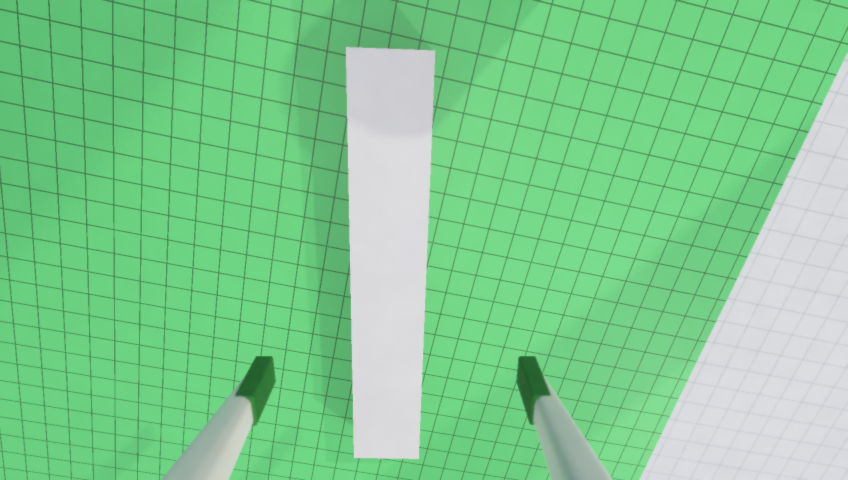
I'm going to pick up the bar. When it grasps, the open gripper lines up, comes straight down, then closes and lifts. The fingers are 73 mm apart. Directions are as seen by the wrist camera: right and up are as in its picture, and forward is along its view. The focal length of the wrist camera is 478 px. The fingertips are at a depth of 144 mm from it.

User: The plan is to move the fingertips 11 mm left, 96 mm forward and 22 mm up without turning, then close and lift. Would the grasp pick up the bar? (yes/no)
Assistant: yes

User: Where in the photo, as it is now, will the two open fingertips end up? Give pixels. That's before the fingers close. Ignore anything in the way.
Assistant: (311, 273) and (457, 273)

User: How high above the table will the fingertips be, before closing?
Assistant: 9 mm

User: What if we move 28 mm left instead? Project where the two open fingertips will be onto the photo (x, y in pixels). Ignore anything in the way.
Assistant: (182, 368) and (425, 368)

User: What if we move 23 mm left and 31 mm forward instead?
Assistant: (238, 346) and (438, 346)

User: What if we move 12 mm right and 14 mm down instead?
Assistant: (313, 416) and (555, 415)

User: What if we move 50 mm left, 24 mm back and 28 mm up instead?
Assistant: (46, 281) and (338, 282)

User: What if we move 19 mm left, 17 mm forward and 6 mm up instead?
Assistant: (234, 336) and (450, 337)

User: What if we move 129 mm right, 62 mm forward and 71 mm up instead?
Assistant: (619, 165) and (787, 166)

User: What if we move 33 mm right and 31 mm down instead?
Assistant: (385, 472) and (626, 471)
